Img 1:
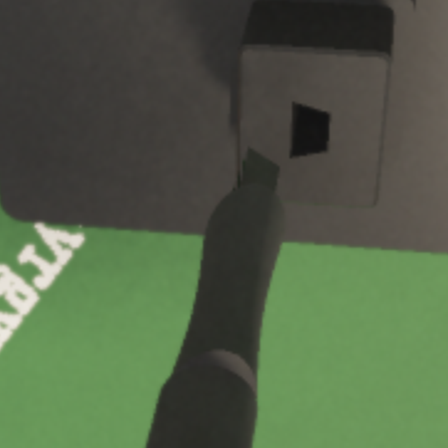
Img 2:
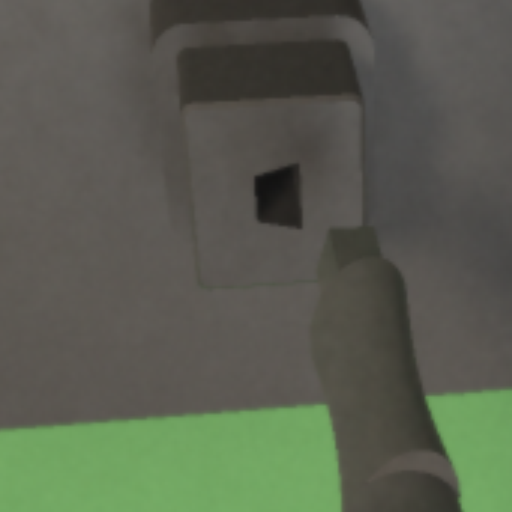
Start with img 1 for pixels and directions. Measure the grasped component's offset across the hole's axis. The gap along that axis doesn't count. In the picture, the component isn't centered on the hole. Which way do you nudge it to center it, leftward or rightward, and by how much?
Rightward, 4.1 mm
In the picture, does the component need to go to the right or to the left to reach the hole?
It needs to go to the right.
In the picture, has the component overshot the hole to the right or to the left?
It has overshot to the left.
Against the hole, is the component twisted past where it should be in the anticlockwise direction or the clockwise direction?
clockwise
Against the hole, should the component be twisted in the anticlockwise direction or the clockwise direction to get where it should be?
anticlockwise
